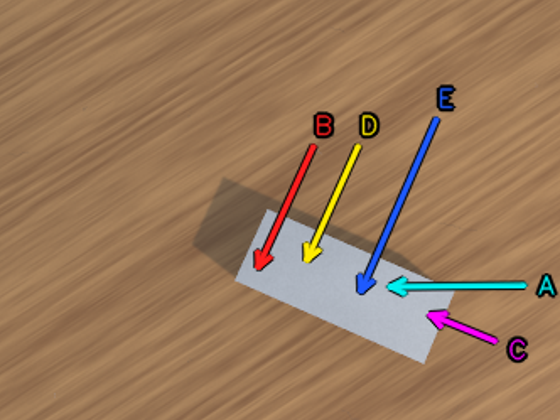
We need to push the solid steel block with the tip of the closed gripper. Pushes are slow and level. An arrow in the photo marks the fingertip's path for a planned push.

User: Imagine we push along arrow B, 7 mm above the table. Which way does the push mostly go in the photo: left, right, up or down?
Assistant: down

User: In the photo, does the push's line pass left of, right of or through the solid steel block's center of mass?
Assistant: Left of it

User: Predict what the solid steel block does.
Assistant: It slides, and turns counterclockwise by about 30° (seen from above).
